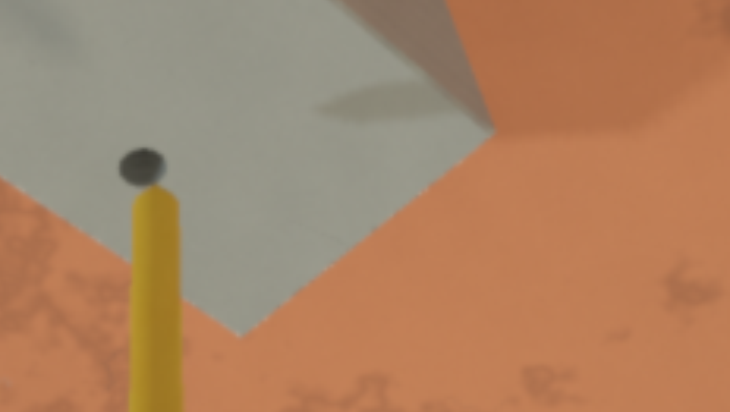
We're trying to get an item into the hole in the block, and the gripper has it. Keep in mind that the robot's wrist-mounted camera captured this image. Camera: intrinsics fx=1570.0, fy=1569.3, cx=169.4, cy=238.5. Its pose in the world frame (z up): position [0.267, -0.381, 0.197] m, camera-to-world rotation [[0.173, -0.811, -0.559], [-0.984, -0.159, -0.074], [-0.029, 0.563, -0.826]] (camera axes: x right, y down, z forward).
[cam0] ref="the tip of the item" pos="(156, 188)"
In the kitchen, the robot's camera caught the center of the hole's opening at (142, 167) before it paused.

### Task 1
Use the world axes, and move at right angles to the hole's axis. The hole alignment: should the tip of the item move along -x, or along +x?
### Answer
-x
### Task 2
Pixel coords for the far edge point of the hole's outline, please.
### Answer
(144, 187)
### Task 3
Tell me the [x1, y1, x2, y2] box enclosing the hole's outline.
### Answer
[118, 148, 166, 187]
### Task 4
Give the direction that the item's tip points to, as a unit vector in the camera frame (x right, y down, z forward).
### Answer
[-0.01, -0.66, 0.75]
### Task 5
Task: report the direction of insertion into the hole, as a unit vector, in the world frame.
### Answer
[0.07, 0.11, -0.99]
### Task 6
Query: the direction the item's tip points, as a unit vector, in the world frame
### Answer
[0.12, 0.06, -0.99]
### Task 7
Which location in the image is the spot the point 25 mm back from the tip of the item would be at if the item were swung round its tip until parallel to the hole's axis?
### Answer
(172, 368)
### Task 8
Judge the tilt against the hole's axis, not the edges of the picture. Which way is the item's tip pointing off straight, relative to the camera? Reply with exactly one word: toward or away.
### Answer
toward
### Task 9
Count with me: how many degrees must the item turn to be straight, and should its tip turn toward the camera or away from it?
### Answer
2.1 degrees, away from the camera.
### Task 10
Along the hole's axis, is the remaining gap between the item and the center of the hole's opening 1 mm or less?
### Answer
No
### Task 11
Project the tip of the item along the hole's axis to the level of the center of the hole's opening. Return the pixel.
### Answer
(150, 131)
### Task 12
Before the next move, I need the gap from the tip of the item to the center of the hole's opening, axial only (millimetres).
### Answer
10 mm
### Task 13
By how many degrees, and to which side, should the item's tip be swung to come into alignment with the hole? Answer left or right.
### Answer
3.3 degrees, left
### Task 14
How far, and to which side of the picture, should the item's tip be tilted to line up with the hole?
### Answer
3.3° to the left
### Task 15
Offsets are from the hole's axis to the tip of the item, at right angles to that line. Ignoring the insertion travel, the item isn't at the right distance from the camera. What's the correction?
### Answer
Move it farther from the camera.
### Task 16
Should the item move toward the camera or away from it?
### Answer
away
